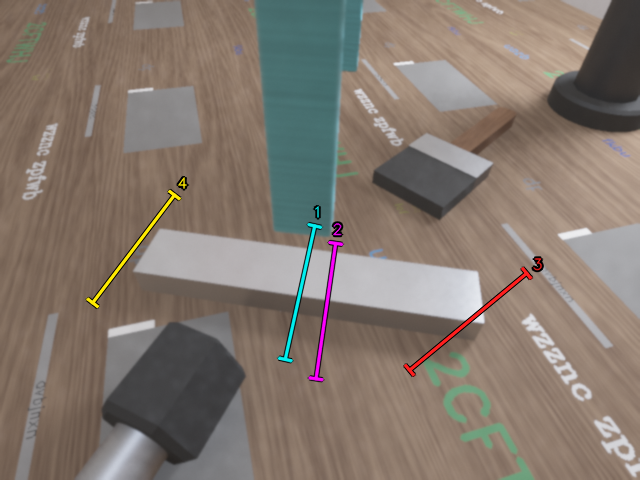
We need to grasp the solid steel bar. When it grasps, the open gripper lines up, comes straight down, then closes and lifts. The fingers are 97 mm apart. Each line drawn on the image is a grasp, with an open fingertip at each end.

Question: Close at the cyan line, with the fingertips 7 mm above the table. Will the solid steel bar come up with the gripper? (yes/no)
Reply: yes
